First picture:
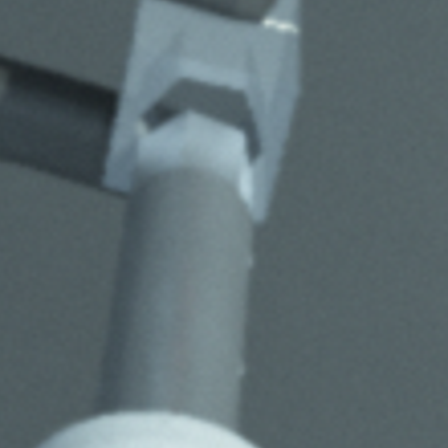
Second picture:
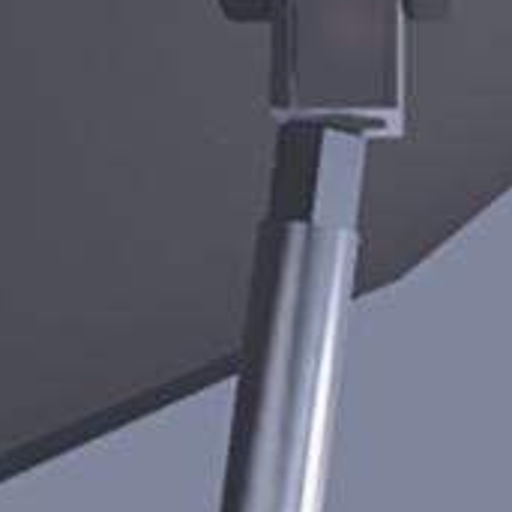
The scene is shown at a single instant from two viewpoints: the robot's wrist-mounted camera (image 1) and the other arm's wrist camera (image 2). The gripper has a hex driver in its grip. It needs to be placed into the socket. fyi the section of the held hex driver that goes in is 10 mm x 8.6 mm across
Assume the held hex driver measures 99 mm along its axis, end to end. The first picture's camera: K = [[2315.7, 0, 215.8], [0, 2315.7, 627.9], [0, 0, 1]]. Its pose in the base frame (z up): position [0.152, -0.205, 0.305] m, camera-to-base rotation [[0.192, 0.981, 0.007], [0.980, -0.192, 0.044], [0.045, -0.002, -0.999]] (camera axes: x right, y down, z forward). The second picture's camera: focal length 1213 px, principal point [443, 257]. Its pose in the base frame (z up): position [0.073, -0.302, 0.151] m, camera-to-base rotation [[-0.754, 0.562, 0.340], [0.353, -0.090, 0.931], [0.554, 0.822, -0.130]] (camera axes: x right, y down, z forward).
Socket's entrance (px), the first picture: [199, 137]
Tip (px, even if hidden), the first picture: [195, 161]
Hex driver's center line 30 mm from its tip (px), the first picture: [171, 369]
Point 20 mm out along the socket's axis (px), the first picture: [190, 238]
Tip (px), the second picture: [321, 129]
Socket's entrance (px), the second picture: [340, 123]
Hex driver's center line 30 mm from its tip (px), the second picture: [282, 429]
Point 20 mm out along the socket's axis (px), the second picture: [338, 323]
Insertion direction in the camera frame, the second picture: [0.00, -1.00, 0.09]
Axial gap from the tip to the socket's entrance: 0.6 mm
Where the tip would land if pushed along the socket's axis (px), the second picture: [321, 123]
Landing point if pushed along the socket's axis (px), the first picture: [196, 158]

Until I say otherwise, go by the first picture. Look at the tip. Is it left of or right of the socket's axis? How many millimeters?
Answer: Left, 0.1 mm

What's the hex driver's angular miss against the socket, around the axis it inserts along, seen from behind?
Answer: 10 degrees clockwise

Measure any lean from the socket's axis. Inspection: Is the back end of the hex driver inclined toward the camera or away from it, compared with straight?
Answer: The back end is inclined 7° away from the camera.

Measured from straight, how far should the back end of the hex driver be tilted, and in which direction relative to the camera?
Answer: 7°, toward the camera

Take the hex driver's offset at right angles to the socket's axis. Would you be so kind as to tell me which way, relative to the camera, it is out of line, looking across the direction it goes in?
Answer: Away from the camera
